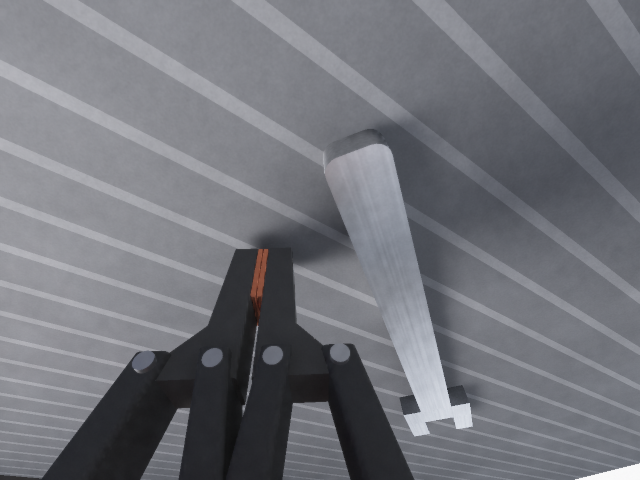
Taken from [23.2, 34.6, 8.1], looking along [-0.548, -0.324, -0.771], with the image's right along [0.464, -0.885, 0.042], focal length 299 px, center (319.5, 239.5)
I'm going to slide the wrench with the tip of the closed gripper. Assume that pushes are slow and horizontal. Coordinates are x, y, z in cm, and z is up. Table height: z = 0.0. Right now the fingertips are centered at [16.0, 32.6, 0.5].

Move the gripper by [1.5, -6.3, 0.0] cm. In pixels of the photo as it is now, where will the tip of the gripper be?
[432, 288]

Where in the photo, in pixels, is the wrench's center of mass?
[419, 356]

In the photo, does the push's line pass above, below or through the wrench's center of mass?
Above it

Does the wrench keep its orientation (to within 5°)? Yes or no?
No

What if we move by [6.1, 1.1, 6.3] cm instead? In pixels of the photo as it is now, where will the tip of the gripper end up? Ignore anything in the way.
[352, 285]

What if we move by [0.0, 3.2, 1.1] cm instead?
[157, 256]

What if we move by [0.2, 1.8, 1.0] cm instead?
[208, 264]

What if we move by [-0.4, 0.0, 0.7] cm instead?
[260, 285]

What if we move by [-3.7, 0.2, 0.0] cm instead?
[228, 320]
